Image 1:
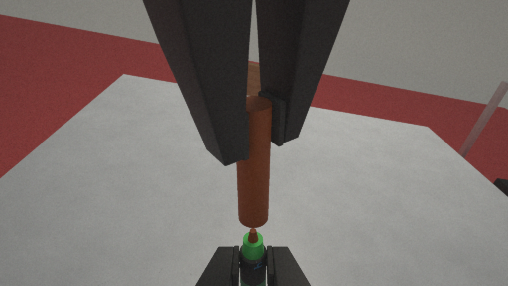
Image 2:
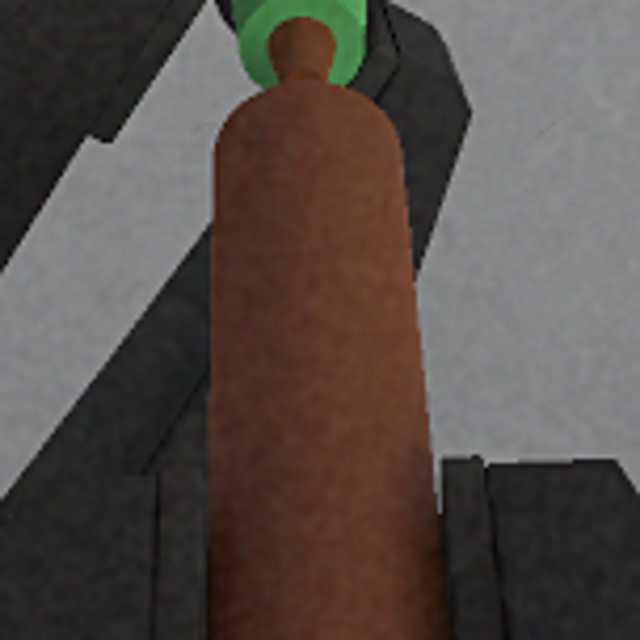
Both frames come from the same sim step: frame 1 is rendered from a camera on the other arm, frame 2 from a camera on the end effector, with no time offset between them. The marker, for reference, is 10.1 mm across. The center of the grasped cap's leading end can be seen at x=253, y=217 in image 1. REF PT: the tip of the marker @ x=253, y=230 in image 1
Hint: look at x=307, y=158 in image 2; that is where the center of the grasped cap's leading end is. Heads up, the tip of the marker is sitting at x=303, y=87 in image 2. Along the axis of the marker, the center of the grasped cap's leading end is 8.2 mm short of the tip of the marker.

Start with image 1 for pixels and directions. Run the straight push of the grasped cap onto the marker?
Yes. It's lined up and straight, so slide it straight on.
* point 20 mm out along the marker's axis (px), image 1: x=253, y=195
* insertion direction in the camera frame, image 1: [0.00, 0.85, 0.52]
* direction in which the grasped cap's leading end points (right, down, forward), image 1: [0.00, 0.85, 0.52]
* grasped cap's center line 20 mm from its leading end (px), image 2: x=315, y=353
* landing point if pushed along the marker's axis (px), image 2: x=303, y=89
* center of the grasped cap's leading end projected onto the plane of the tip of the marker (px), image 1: x=253, y=231
